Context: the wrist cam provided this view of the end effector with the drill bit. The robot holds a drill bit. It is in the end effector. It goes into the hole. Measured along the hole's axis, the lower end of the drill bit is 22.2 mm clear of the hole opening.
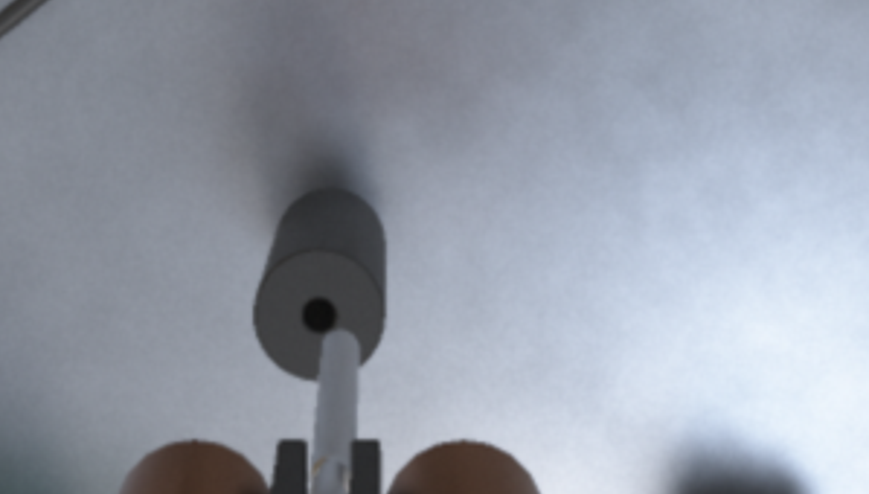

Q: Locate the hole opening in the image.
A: (319, 315)

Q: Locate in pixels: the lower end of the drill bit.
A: (340, 347)

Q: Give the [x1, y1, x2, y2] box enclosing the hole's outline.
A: [301, 298, 336, 333]

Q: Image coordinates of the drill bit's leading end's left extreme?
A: (321, 345)

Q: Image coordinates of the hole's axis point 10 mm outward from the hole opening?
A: (314, 343)

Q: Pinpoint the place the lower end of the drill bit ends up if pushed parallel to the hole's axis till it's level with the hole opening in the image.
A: (346, 285)

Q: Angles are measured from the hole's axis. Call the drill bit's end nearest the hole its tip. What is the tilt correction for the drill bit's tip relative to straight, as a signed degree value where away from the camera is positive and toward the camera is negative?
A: +2°

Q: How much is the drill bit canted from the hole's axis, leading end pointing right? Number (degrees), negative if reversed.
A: -1

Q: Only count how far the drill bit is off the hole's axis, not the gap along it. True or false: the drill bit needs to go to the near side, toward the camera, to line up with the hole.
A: False
